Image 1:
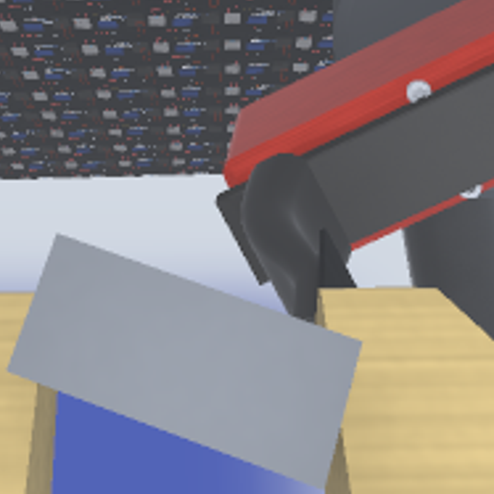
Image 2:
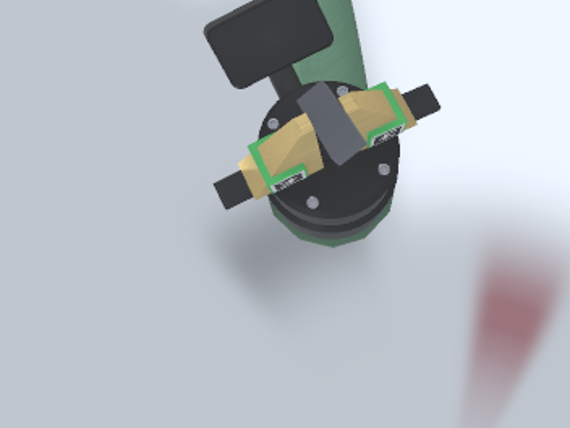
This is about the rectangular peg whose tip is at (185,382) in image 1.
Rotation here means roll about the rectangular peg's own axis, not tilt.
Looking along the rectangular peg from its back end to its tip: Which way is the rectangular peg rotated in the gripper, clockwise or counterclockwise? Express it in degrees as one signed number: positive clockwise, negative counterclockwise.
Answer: 20
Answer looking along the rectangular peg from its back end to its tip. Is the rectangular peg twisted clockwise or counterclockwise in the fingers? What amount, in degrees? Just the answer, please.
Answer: 20 degrees clockwise
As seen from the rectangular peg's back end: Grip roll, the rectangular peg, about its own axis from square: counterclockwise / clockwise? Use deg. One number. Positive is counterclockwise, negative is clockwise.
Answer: -20
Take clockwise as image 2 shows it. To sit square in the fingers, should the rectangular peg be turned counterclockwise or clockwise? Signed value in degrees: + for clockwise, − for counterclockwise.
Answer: 20
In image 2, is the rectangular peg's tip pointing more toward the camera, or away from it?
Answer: toward
